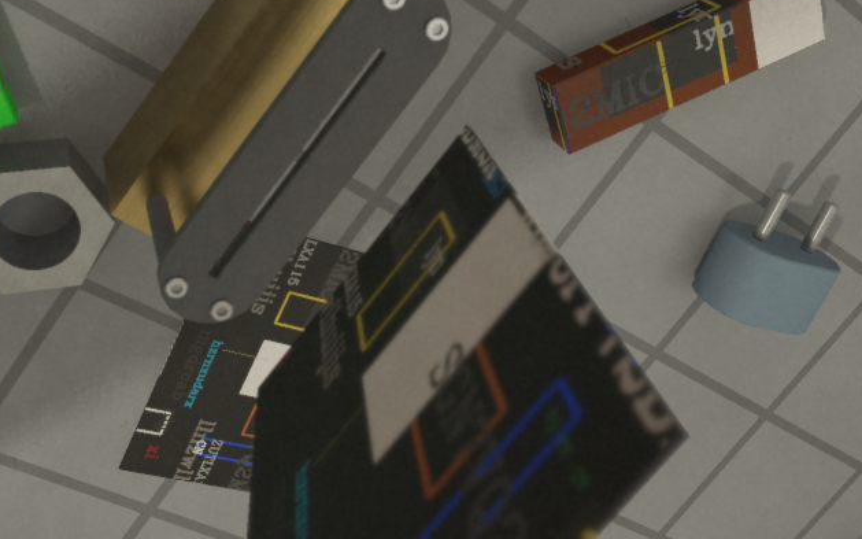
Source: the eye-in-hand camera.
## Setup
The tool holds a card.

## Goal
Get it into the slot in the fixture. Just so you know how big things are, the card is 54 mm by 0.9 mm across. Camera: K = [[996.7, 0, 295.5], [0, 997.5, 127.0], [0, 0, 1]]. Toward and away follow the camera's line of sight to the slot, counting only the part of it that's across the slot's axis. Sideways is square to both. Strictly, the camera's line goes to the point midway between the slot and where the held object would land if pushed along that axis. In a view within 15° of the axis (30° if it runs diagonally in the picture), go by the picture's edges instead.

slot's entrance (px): (295, 167)
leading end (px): (360, 261)
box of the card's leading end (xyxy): [262, 131, 465, 383]
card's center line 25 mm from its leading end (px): (372, 332)
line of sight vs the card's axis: 22°
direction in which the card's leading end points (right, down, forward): [0.00, -0.24, 0.97]
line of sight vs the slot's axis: 29°
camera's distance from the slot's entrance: 19.0 cm
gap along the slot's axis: 38 mm
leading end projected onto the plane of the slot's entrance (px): (302, 160)

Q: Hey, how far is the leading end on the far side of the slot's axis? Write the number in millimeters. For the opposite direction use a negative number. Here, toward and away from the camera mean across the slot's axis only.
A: 0

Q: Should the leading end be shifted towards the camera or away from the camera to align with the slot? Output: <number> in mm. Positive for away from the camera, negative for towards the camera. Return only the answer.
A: 0

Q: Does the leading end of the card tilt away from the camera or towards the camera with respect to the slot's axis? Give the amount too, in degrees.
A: 15° away

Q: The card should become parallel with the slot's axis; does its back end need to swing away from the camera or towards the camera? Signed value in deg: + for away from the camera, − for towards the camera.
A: +15

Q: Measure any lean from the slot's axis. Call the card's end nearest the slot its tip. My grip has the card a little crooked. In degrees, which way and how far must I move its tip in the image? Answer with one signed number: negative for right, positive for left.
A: 8°
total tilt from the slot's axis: 16°
